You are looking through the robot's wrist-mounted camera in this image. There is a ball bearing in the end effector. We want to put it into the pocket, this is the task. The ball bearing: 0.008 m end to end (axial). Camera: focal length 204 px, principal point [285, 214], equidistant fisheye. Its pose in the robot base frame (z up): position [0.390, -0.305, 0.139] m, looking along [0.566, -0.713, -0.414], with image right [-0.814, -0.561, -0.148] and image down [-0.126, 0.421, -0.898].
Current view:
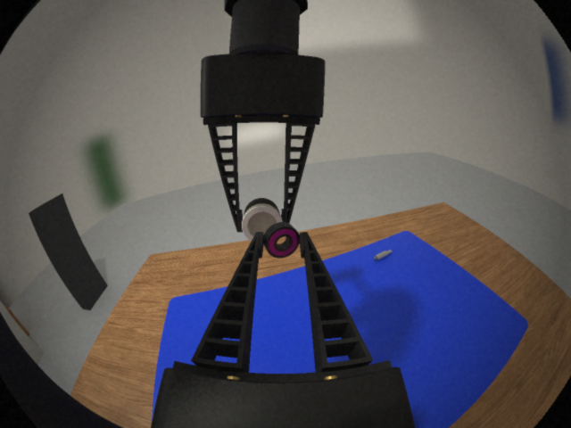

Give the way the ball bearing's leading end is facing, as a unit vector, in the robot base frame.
[0.82, -0.58, 0.00]
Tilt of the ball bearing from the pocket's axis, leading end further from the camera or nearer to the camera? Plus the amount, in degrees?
nearer, 6°
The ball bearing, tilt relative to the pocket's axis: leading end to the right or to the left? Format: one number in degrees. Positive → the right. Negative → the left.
-12
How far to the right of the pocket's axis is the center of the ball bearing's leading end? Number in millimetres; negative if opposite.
12
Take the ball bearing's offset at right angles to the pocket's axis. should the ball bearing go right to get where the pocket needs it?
no
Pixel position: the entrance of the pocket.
[262, 226]
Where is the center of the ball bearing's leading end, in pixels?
[279, 238]
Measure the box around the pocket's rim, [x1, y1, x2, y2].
[247, 211, 277, 239]
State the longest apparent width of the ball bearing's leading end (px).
35 px
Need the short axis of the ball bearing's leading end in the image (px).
29 px
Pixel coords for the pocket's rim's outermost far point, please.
[264, 239]
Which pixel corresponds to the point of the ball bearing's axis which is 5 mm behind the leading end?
[282, 241]
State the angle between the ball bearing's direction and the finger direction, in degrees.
21°
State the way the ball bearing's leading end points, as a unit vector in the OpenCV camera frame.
[-0.34, -0.35, 0.87]
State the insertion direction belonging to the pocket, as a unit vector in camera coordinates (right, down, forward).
[-0.13, -0.30, 0.95]
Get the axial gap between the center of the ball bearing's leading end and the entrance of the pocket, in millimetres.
30 mm
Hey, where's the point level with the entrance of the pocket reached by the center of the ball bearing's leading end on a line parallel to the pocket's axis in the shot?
[276, 223]
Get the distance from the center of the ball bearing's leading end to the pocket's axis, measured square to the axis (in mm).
12 mm
